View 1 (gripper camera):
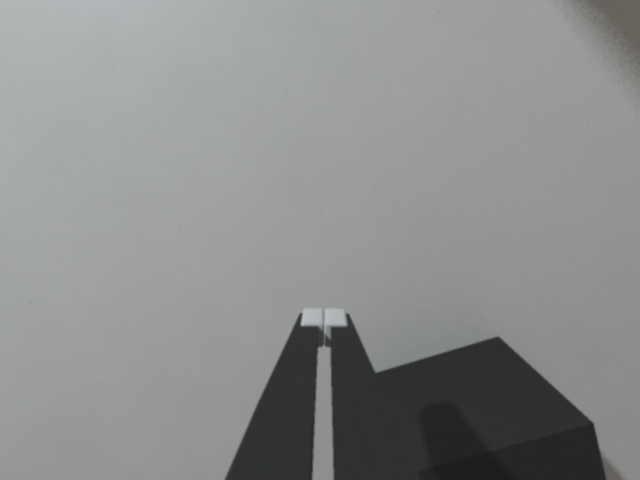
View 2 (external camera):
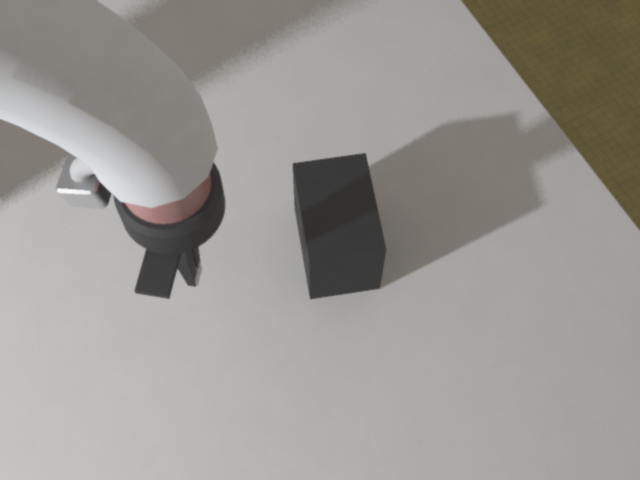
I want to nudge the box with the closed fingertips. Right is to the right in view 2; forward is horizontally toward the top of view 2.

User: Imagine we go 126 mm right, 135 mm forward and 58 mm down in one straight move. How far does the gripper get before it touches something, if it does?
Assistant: About 118 mm
